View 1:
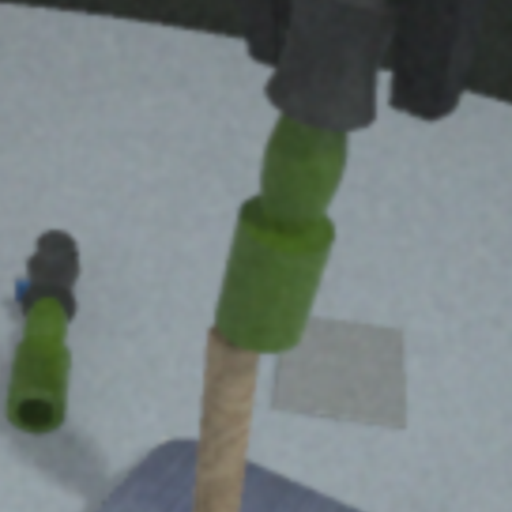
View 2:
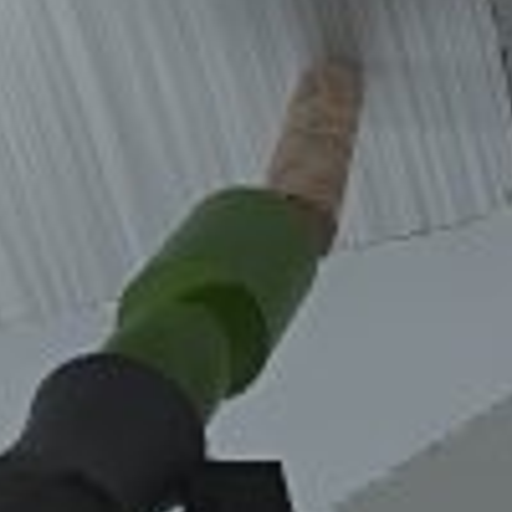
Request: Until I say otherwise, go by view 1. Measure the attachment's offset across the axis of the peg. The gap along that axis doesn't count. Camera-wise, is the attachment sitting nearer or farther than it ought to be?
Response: nearer
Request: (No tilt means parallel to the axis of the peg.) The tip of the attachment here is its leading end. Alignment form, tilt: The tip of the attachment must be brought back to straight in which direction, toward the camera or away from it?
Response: The tip must be brought back 5° toward the camera.
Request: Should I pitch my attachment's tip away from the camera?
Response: No.
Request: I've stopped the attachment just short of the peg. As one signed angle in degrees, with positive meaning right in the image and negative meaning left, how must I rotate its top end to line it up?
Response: -7°
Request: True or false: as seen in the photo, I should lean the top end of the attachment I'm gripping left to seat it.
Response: True
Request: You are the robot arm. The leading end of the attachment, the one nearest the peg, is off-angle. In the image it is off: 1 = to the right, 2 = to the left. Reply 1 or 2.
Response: 2
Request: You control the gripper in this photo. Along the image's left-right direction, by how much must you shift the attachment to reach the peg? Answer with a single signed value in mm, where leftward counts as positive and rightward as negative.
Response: +3.5 mm
